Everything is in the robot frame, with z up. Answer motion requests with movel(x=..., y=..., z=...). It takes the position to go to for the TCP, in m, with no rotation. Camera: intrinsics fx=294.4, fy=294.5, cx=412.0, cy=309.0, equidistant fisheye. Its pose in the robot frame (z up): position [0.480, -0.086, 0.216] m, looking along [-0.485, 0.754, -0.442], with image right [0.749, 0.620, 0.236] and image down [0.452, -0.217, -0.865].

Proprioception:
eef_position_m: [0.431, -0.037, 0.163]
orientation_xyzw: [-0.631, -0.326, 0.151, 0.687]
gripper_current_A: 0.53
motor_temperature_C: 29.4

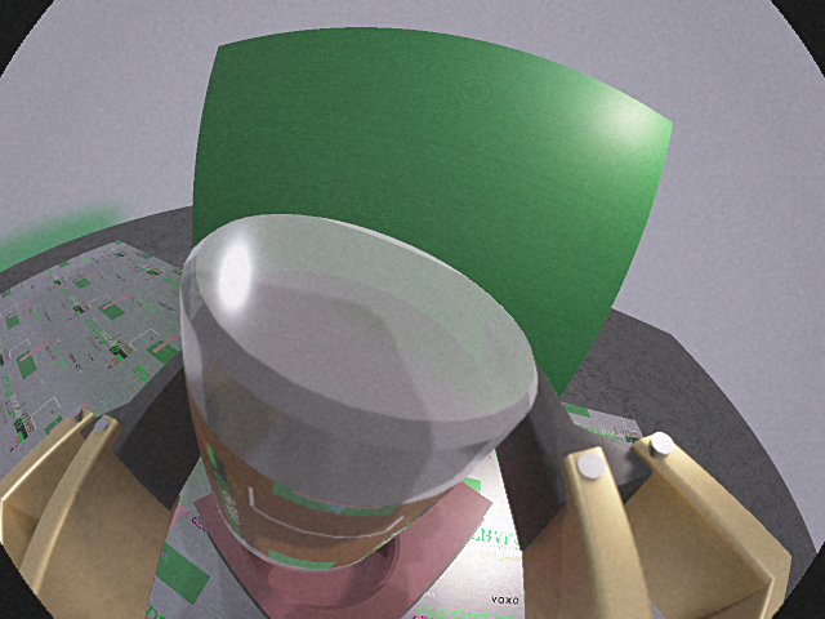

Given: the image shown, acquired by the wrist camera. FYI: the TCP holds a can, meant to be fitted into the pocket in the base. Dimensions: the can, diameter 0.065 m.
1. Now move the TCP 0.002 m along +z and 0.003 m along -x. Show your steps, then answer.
Now at [0.431, -0.037, 0.163]
Move by [-0.003, 0.000, 0.002]
x: 0.431 - 0.003 = 0.428
y: -0.037 + 0.000 = -0.037
z: 0.163 + 0.002 = 0.165
Answer: movel(x=0.428, y=-0.037, z=0.165)

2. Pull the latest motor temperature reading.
29.4 C
